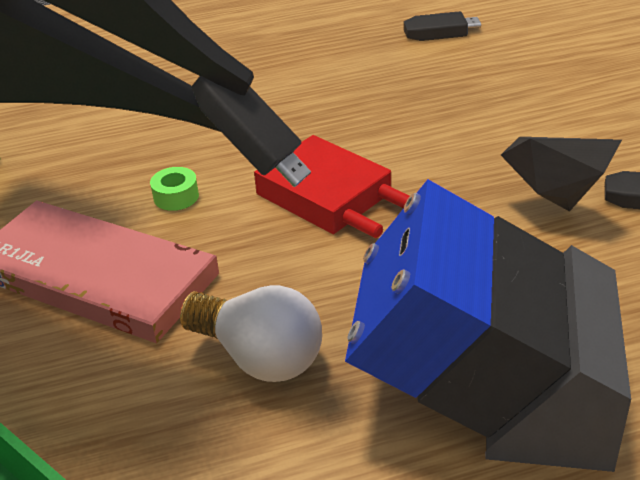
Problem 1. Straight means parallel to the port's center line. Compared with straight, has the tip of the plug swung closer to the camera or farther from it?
closer
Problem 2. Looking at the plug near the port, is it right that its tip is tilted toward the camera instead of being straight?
Yes
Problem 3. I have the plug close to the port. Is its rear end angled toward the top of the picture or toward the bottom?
Top
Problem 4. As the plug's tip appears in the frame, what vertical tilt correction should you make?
Tip tilted up
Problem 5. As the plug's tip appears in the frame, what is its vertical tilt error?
Tip tilted down
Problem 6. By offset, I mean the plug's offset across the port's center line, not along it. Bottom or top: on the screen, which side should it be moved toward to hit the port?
bottom
